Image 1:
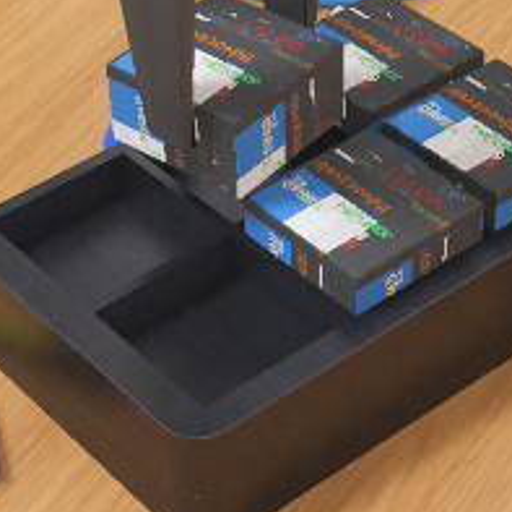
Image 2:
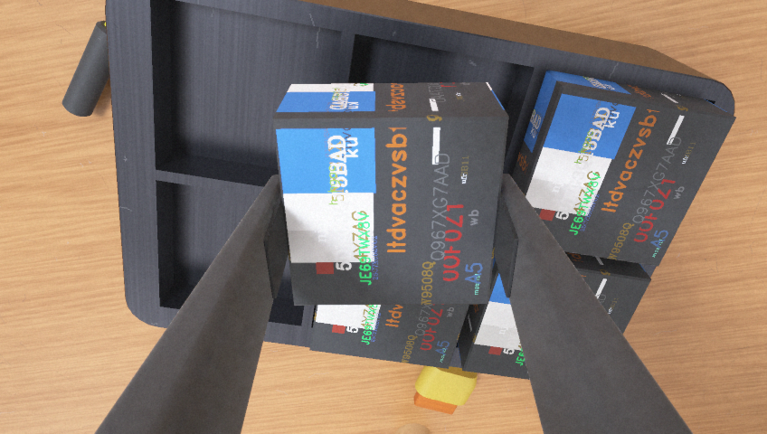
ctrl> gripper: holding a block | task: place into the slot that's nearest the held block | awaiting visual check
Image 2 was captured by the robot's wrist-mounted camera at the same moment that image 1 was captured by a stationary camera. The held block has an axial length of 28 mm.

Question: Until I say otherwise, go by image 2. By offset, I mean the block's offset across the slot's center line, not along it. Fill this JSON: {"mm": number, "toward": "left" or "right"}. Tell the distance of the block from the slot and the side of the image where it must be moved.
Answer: {"mm": 11.4, "toward": "right"}
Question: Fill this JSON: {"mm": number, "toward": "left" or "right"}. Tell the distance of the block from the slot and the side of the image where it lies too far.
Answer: {"mm": 11.4, "toward": "left"}
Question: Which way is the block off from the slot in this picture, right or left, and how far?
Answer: Left, 11.4 mm
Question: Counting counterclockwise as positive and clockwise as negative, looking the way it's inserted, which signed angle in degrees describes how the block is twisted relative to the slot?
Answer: 11°
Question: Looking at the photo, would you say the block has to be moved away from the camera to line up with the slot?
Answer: No
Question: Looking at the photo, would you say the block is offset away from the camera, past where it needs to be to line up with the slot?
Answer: Yes
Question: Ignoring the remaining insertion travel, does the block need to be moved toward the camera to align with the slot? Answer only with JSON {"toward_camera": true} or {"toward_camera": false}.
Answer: {"toward_camera": true}
